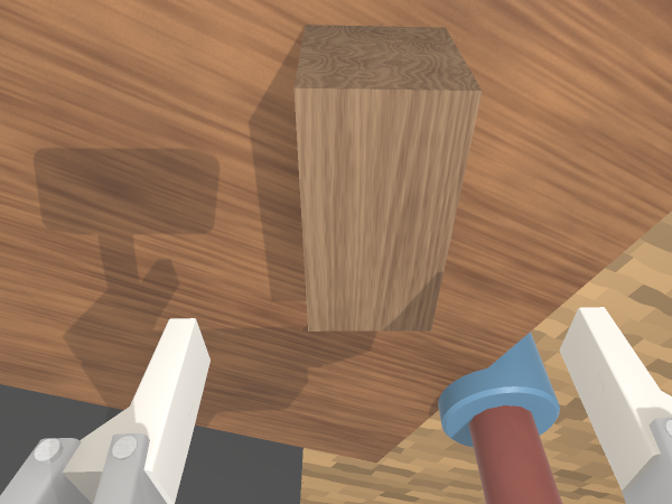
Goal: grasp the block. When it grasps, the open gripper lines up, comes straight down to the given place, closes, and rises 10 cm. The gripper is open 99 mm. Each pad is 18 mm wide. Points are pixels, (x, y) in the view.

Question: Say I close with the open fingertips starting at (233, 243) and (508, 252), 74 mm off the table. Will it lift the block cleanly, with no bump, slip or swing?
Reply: No
